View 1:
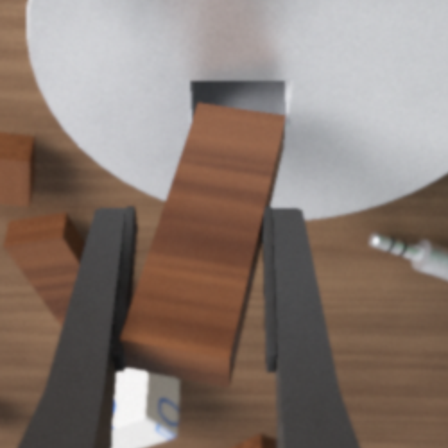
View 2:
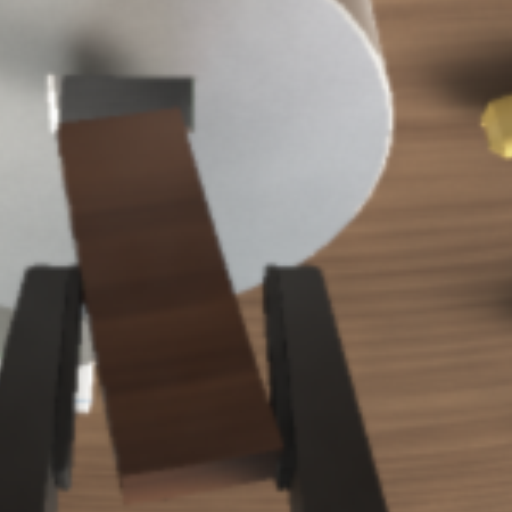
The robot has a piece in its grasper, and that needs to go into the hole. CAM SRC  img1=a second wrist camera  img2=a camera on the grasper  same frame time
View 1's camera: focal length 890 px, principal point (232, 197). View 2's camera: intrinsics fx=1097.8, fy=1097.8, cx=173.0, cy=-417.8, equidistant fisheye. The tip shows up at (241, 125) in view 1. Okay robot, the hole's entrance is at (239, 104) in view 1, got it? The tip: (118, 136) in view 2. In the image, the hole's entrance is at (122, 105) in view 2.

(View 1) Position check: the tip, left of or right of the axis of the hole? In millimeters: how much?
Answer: 0 mm
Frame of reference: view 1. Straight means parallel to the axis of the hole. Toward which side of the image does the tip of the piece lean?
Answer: Right
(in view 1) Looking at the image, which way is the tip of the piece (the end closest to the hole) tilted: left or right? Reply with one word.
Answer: right
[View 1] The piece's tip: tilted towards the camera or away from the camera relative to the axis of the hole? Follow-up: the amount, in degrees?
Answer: 0 degrees
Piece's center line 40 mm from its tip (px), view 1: (185, 327)
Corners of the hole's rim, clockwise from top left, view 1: (189, 82), (290, 82), (287, 124), (191, 124)
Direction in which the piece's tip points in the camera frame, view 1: [0.20, -0.74, 0.64]
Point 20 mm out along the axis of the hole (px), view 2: (116, 233)
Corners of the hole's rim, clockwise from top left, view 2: (51, 77), (191, 79), (190, 130), (56, 129)
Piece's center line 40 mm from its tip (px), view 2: (189, 427)
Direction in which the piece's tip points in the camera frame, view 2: [-0.20, -0.34, 0.92]
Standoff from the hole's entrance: 5 mm
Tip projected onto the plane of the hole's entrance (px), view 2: (120, 105)
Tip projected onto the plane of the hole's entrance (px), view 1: (241, 103)
